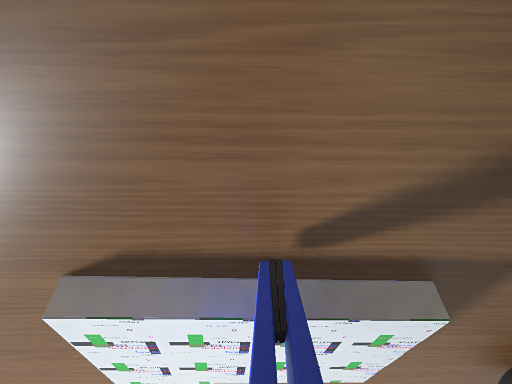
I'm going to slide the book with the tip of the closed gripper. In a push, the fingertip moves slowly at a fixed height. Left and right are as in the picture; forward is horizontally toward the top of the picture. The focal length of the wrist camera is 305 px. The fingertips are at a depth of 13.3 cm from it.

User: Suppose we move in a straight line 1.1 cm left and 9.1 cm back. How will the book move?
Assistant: It slides along with almost no turn.

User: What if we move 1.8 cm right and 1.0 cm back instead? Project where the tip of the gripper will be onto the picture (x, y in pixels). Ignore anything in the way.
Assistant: (313, 276)

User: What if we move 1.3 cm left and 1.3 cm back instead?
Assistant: (246, 281)

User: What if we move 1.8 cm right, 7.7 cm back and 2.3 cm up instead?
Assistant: (302, 371)

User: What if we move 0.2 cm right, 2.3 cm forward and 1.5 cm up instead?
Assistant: (285, 272)

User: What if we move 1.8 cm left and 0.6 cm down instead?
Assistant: (234, 254)
